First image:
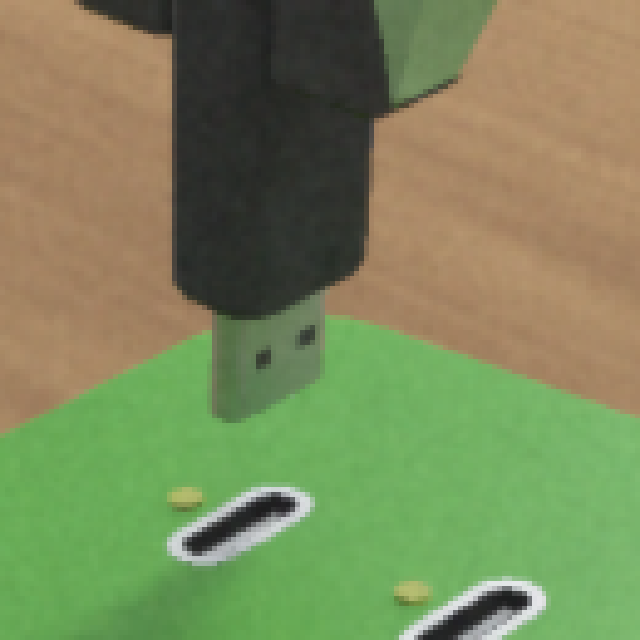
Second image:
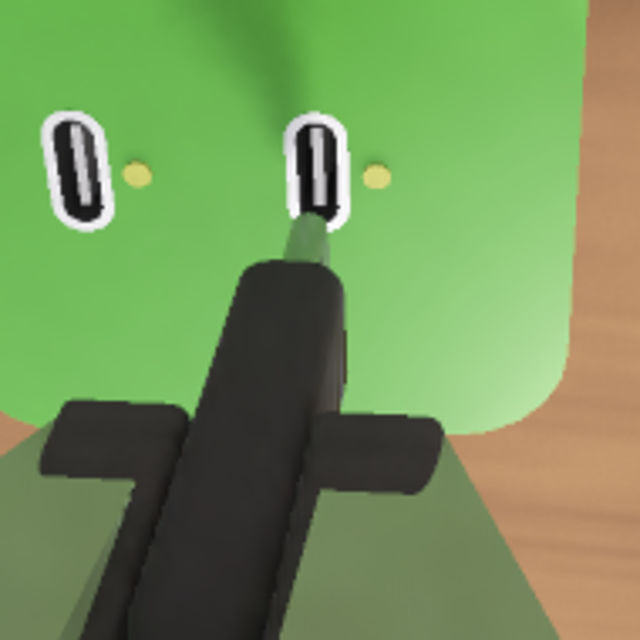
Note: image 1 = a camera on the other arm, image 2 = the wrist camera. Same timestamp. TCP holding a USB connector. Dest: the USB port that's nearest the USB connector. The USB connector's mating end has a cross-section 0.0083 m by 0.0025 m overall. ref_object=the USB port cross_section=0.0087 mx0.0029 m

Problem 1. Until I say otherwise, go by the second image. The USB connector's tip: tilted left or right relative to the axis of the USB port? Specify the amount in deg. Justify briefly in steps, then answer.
Tip at x=312, y=260
30 mm back along its center line: x=219, y=610
If it were straight, that would be at x=256, y=610
The difference has a component of 36.1 px left
At about 19.68 px/mm, that's 36.1 / 19.68 = 1.8 mm
Its back end leans asin(1.8 / 30) = 3° that way, so its tip points right
Answer: Right, 3°
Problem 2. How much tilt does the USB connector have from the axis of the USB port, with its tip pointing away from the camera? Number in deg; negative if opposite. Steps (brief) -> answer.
If it were straight, the USB connector would be seen about 37° from end-on
It's seen about 38° from end-on
Its back end leans 38 - 37 = 1° away from the camera, so its tip points toward the camera
Answer: -1
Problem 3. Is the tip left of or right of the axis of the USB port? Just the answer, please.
Right
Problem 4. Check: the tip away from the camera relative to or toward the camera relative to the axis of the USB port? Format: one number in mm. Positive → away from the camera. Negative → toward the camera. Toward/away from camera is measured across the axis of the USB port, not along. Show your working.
The second image: tip at x=312, y=260, USB port at x=317, y=173
The first image: tip at x=266, y=395, USB port at x=240, y=525
Let g be the gap along the axis, d the offset away from the second image's camera, and s the offset to the right in the second image
s ≈ 0.6 mm
In the second image it looks 5.9 mm out along the axis: 0.55 g + 0.83 d = 5.9
In the first image it looks 7.0 mm out along the axis: 0.88 g + 0.28 d + 0.38 s = 7.0
Solving: g = 6.9 mm, d = 2.5 mm
Answer: 2.5
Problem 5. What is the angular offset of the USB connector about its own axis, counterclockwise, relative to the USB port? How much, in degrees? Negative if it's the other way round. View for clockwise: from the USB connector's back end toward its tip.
0
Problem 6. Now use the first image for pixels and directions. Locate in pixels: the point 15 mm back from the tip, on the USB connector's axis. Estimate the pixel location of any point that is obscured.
x=274, y=129
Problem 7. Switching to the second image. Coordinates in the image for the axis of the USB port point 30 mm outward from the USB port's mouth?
x=266, y=475
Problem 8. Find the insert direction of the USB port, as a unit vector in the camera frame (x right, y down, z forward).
[-0.02, -0.50, 0.86]
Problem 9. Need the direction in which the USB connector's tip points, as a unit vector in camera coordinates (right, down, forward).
[0.05, -0.51, 0.86]
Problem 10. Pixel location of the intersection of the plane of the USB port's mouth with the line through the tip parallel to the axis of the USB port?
x=321, y=204
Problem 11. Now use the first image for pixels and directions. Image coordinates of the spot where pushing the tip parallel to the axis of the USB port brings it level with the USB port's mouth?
x=269, y=506
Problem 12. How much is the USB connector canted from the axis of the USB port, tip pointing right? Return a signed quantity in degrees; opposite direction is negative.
-3
